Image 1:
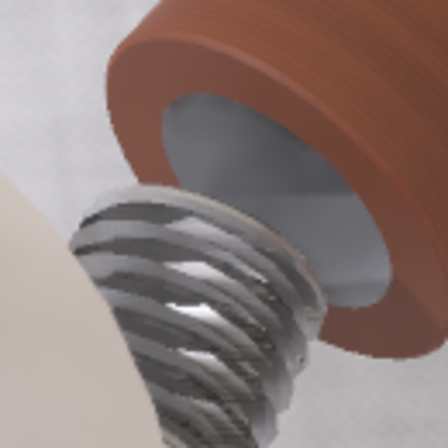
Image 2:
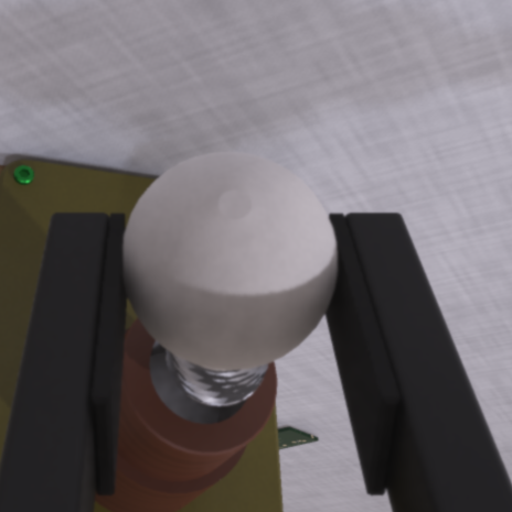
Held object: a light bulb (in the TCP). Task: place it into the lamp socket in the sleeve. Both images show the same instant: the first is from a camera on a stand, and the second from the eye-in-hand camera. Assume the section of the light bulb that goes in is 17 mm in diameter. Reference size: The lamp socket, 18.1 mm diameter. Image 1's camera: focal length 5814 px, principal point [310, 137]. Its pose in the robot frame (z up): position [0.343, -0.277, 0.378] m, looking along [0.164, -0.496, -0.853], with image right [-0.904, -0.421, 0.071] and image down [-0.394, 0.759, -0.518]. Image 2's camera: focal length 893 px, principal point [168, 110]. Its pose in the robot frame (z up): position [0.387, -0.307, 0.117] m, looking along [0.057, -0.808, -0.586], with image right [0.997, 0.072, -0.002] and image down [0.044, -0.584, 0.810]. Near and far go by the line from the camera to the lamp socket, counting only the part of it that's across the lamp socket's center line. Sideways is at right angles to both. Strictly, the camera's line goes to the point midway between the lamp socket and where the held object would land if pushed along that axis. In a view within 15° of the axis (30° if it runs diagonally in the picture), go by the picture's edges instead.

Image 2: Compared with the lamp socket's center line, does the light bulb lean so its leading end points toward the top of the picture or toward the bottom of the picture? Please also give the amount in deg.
down, 1°
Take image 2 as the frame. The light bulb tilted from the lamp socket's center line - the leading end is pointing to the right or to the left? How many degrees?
right, 16°
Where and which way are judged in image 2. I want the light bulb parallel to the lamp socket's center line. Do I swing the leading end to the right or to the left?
left
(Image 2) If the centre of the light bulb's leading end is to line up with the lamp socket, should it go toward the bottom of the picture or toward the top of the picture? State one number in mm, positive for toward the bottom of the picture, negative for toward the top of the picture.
0.0
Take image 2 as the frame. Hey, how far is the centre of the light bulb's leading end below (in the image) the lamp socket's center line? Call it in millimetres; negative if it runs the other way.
0.0
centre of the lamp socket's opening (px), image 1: [275, 201]
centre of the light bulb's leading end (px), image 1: [207, 258]
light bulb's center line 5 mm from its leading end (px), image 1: [177, 323]
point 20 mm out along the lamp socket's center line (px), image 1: [78, 418]
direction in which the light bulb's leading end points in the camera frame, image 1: [0.36, -0.79, 0.50]
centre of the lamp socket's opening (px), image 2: [201, 369]
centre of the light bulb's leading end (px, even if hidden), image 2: [217, 357]
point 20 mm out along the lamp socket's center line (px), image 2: [241, 325]
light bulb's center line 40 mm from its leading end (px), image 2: [230, 241]
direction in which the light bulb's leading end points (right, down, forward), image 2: [0.00, 0.60, 0.80]
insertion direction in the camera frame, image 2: [-0.28, 0.56, 0.78]
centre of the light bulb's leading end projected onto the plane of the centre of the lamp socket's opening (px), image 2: [205, 370]
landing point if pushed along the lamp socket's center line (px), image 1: [265, 194]
